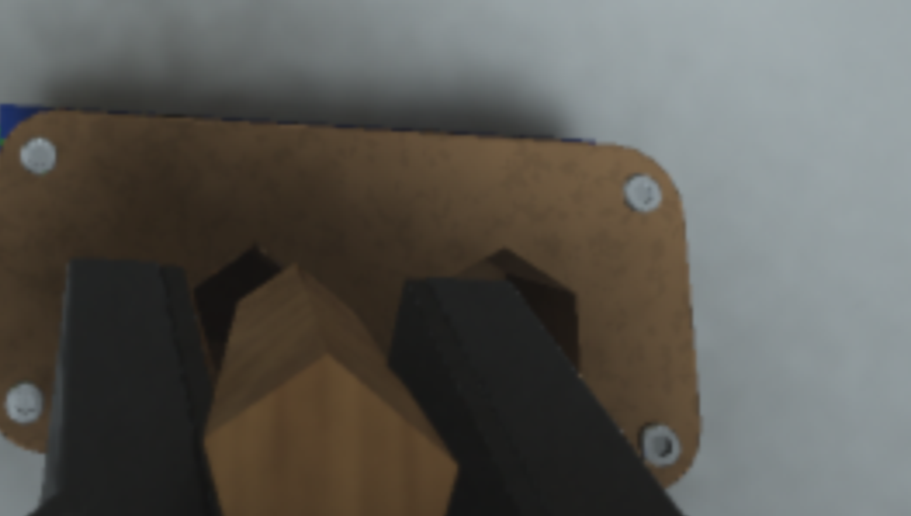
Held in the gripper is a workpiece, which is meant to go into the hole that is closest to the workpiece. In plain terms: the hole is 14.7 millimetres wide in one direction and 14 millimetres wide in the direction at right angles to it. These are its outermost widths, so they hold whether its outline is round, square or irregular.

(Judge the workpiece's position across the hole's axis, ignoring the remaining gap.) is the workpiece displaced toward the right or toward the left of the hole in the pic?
toward the right
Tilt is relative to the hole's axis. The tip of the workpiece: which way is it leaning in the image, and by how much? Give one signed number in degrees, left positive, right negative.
-9°
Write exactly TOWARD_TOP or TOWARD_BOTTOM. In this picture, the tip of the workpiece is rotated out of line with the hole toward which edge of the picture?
TOWARD_BOTTOM
